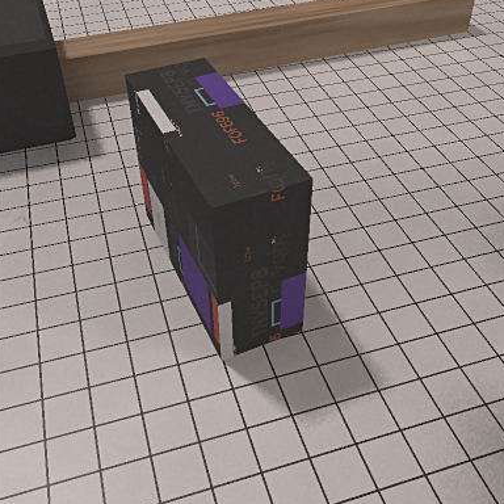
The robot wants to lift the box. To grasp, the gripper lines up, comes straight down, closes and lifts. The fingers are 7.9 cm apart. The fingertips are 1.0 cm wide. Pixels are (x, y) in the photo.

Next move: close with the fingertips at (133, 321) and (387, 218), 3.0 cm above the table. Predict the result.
It's held firmly, and lifts cleanly.
